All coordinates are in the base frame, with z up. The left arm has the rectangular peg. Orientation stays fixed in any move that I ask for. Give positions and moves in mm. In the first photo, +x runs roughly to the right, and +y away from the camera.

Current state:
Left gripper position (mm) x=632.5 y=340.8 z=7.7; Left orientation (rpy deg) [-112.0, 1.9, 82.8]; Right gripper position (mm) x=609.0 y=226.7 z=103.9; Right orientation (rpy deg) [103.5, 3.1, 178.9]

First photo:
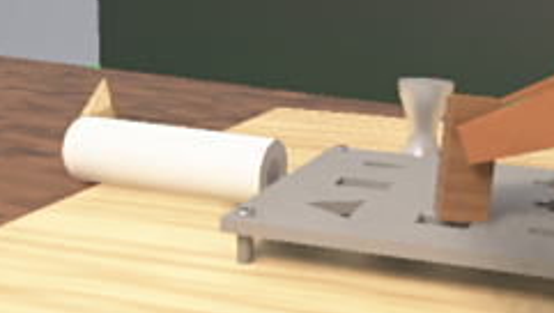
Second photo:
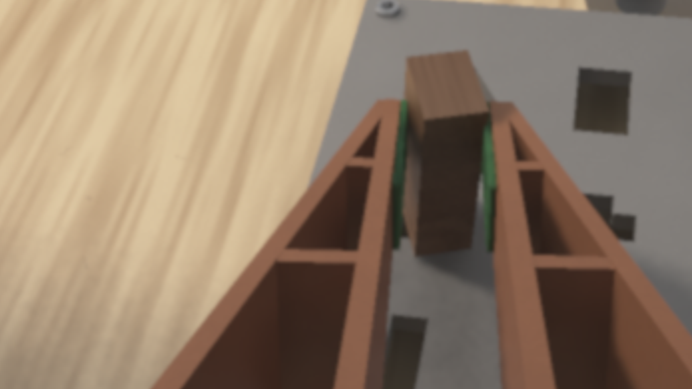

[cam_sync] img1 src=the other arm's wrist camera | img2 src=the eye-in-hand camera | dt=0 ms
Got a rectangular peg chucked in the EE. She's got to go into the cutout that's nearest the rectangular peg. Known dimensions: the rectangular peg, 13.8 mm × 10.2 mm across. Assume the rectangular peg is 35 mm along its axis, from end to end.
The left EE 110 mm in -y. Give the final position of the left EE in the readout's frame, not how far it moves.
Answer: x=632.5 y=230.8 z=7.7
